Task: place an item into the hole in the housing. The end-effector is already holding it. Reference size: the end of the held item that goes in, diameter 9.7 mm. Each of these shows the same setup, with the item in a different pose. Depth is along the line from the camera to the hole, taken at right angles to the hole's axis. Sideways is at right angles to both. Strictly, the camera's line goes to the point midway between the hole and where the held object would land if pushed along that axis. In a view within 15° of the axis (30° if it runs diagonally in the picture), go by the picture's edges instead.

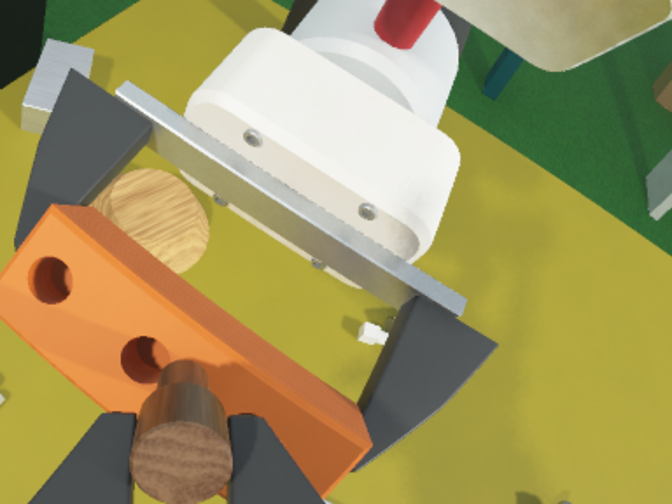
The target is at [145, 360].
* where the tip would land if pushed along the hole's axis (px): [184, 379]

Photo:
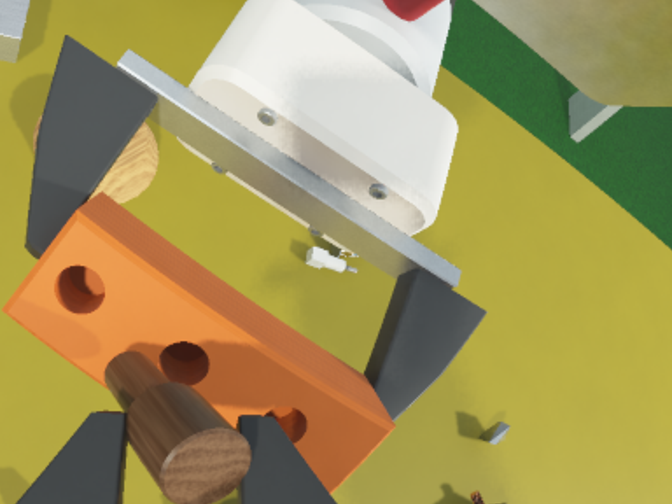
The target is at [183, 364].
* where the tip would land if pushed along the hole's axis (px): [129, 361]

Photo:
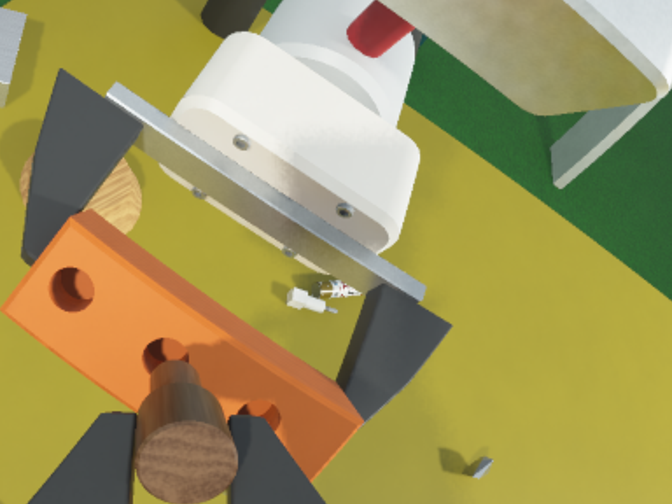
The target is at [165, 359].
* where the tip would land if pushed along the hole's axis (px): [176, 359]

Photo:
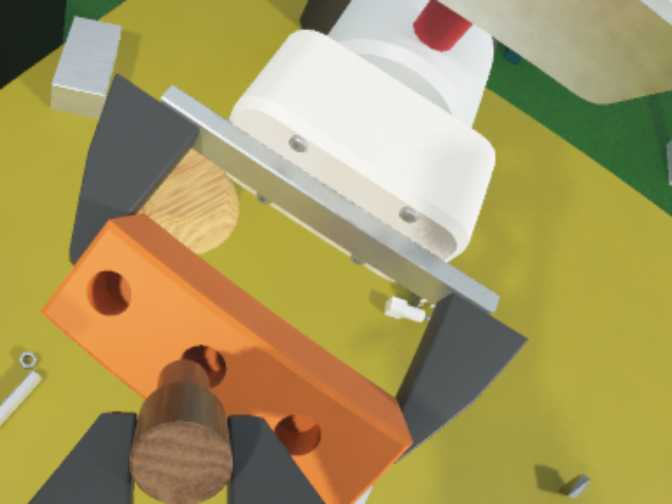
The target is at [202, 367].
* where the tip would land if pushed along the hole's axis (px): [192, 366]

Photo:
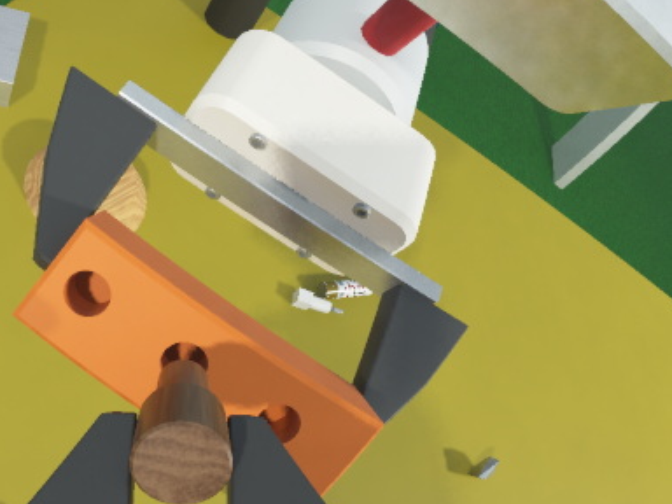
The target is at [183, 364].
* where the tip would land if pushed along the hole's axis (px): [183, 364]

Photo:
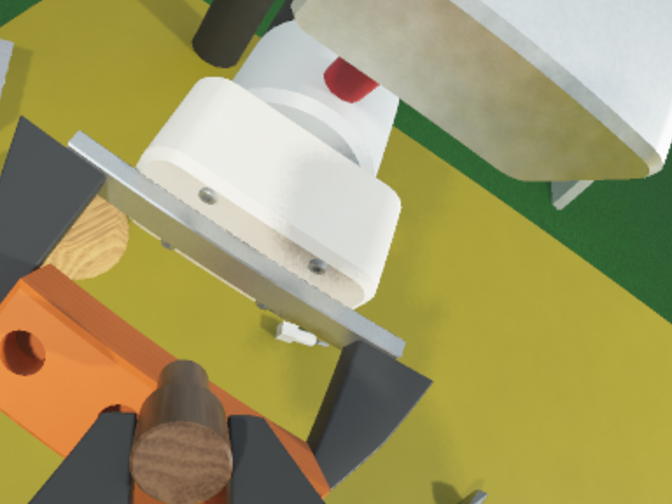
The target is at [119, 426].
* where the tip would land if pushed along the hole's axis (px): [183, 372]

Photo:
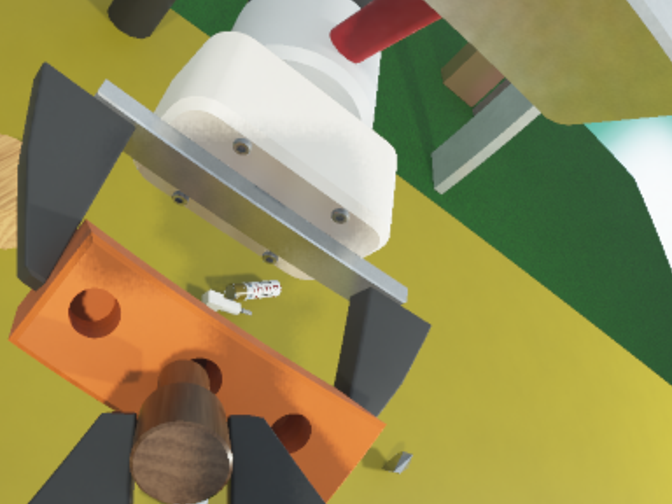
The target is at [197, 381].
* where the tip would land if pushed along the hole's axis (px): [180, 375]

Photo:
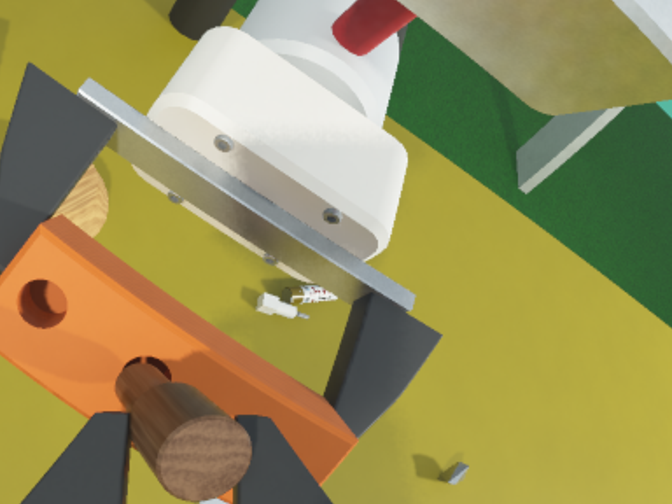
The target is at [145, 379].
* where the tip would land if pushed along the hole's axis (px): [138, 379]
